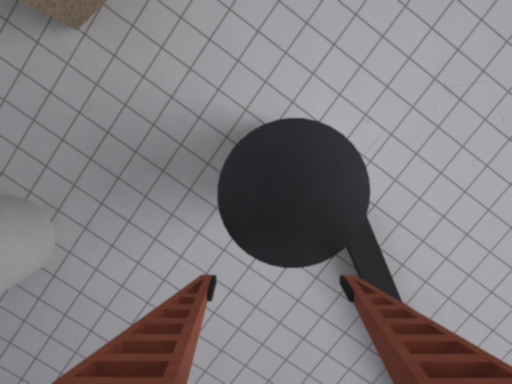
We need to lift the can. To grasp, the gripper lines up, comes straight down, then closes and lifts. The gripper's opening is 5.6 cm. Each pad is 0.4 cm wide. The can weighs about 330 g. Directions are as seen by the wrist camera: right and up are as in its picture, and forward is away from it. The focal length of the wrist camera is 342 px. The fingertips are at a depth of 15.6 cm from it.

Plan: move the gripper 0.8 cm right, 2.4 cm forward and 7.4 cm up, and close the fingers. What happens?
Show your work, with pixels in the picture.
Open fingertips: (236, 126) and (342, 126)
Their height above the table: 8.3 cm
Way in: clear.
The fingers overlap it by 3.9 cm from their tips.
They meet a corner or a slope.
That's too steep for friction to hold.
Answer: It slips out as the fingers close.

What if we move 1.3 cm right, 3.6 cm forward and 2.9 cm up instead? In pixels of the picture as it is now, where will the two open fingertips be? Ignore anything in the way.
(247, 210) and (346, 210)

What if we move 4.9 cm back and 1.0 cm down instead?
(198, 349) and (377, 350)
